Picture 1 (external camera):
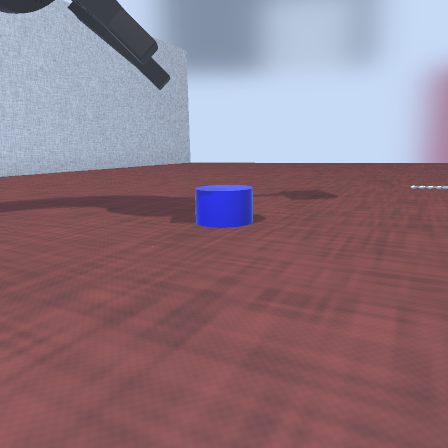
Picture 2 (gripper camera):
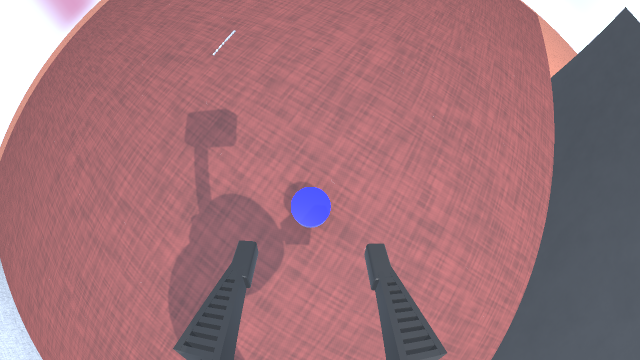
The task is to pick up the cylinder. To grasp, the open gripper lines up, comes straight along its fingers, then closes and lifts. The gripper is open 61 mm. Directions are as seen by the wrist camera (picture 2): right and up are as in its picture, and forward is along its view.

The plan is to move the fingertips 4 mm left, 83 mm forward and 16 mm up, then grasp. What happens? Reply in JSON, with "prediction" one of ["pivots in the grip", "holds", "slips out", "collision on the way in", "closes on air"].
{"prediction": "holds"}

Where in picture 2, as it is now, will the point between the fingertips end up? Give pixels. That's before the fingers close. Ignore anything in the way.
(310, 205)
